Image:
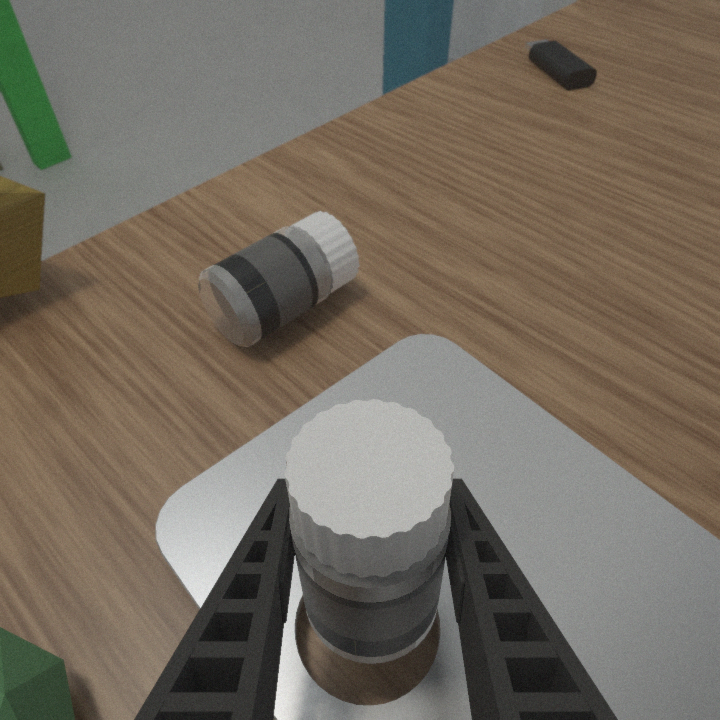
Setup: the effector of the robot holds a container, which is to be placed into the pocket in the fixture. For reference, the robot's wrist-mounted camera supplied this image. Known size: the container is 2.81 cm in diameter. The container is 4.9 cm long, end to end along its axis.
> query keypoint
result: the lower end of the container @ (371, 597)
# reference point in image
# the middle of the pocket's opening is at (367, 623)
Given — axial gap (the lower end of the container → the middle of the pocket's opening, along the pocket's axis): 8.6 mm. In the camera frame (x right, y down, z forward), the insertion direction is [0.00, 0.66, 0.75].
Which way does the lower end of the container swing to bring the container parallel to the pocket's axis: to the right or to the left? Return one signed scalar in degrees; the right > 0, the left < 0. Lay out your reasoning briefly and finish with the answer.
Lower end at (371, 597)
30 mm back along its center line: (370, 523)
If it were straight, that would be at (373, 535)
The difference has a component of 3.2 px to the left
At about 5.61 px/mm, that's 3.2 / 5.61 = 0.6 mm
Its upper end leans asin(0.6 / 30) = 1° that way, so its lower end points to the right
=> -1
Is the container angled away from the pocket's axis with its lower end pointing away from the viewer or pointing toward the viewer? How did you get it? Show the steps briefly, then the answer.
If it were straight, the container would be seen about 20° from end-on
It's seen about 24° from end-on
Its upper end leans 24 - 20 = 4° away from the viewer, so its lower end points toward the viewer
=> toward
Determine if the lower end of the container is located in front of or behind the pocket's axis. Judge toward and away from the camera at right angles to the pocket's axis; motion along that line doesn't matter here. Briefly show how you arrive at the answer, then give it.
Lower end at (371, 597), pocket at (367, 623)
Gap along the axis ≈ 8.6 mm
Pushed straight in, it lands at (371, 611)
Its miss has a component of 12.1 px away from the viewer
Scale that way ≈ 4.62 px/mm
Offset = 12.1 / 4.62 = 2.6 mm
=> behind
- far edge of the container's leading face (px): (372, 546)
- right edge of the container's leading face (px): (427, 598)
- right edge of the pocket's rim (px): (440, 625)
